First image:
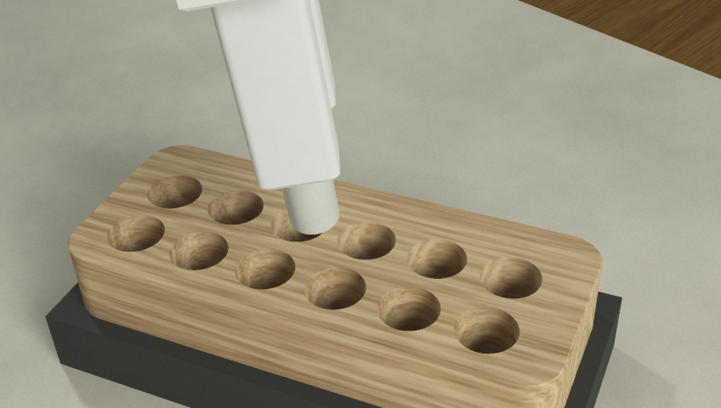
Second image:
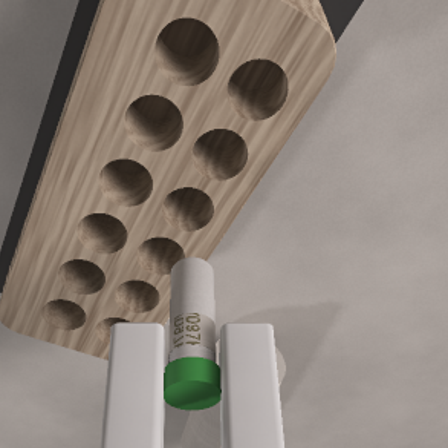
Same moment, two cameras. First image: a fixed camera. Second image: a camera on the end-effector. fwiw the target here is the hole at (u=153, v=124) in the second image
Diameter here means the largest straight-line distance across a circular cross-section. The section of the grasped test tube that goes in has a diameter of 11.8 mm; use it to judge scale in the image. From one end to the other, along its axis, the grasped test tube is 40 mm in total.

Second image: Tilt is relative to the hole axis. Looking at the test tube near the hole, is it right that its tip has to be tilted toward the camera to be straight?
No

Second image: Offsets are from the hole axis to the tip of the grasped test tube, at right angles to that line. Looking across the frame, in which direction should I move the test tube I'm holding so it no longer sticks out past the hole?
To the left.

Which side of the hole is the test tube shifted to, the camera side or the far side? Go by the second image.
The far side, 29.2 mm.
